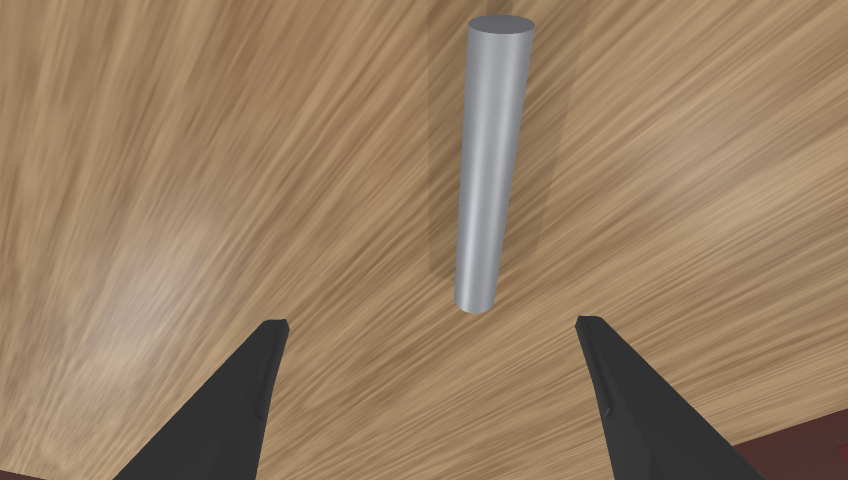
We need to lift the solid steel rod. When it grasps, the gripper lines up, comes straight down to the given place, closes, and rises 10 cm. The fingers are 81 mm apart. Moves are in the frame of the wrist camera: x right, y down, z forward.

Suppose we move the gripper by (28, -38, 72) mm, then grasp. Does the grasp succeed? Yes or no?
No

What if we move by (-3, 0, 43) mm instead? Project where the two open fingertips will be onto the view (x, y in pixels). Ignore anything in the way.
(315, 302) and (527, 299)

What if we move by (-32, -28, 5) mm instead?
(183, 226) and (459, 222)

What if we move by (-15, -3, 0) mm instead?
(236, 313) and (523, 310)

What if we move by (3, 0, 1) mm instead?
(299, 323) and (584, 319)
